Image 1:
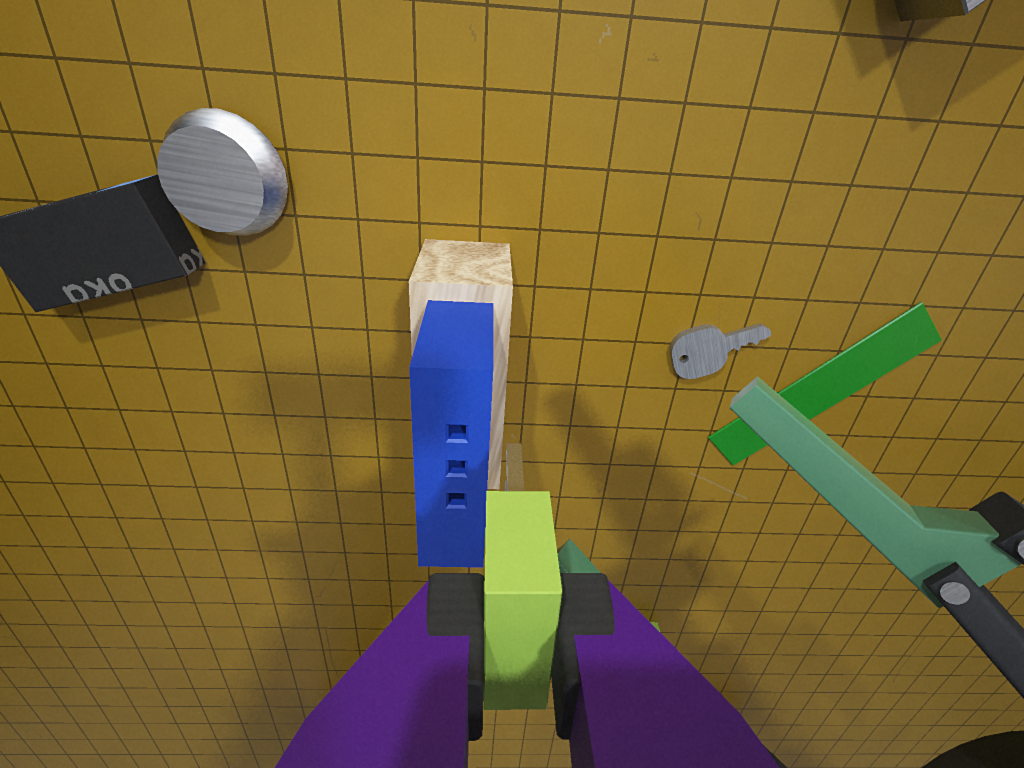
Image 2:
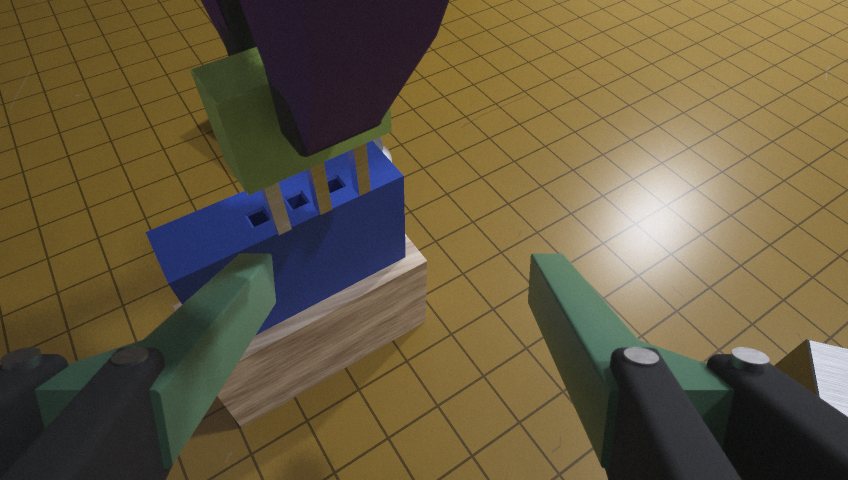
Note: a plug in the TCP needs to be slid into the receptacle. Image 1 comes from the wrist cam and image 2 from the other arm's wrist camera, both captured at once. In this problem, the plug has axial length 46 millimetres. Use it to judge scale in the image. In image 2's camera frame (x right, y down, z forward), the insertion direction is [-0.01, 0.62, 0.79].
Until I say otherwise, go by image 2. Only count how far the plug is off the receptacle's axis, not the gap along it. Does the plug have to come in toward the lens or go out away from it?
out

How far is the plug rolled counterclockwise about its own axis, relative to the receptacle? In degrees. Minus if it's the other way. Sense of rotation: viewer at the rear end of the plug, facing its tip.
2

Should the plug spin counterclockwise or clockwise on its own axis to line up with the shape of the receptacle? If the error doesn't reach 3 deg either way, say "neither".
neither

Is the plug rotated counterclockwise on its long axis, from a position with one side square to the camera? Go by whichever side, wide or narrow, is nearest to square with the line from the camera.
yes
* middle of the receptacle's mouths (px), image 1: (456, 468)
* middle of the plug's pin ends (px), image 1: (511, 485)
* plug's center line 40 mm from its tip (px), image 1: (517, 625)
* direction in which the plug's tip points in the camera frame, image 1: [-0.03, -0.52, 0.85]
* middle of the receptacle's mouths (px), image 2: (296, 199)
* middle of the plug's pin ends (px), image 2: (323, 208)
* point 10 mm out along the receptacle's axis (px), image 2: (290, 175)
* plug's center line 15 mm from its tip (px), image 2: (315, 167)
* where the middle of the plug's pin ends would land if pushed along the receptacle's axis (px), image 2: (327, 229)
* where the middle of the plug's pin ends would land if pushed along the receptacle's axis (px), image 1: (511, 463)

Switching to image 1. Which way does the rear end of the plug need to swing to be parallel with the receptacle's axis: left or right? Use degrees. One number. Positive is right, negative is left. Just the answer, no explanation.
0
